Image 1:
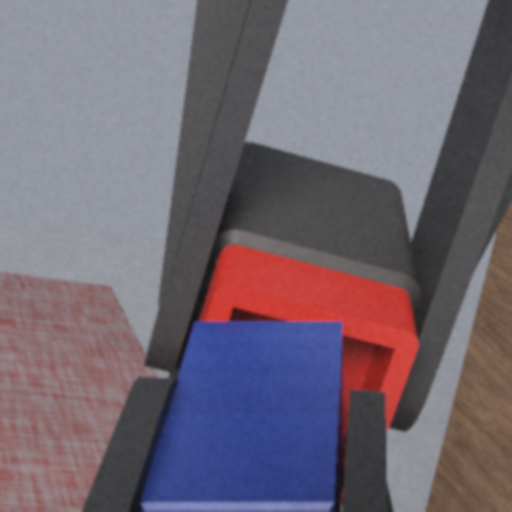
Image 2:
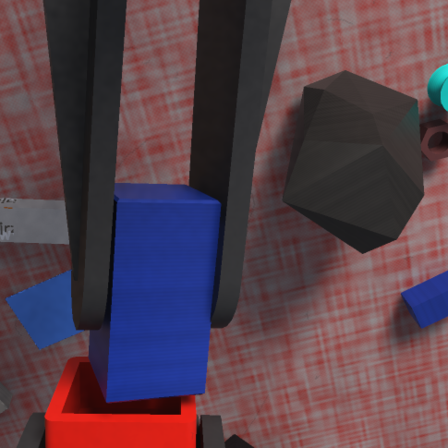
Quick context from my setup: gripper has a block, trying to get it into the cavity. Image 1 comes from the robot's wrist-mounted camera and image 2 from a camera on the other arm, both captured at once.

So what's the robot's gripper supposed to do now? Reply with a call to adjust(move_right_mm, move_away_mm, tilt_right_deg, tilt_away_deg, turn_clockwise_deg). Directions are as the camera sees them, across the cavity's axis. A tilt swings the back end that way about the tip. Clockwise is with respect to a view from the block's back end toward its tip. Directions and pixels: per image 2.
adjust(-3.2, 3.7, -3, 0, 18)
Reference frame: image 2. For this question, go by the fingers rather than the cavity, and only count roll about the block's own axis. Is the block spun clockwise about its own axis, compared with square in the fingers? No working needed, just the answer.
No
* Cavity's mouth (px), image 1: [290, 399]
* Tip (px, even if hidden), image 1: [270, 384]
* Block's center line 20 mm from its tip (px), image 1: [254, 489]
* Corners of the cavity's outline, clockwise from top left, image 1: [232, 306], [395, 348], [345, 487], [187, 449]
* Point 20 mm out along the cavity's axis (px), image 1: [287, 505]
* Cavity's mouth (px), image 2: [126, 386]
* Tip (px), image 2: [143, 376]
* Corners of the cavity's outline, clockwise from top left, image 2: [79, 361], [180, 363], [181, 414], [61, 413]
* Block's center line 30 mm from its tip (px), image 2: [154, 215]
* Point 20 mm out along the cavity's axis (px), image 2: [126, 283]
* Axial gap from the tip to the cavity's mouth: 3.6 mm
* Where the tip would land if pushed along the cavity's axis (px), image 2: [143, 395]
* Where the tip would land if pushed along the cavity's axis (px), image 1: [271, 368]
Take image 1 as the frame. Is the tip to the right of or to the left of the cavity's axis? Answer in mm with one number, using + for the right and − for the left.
-2.5
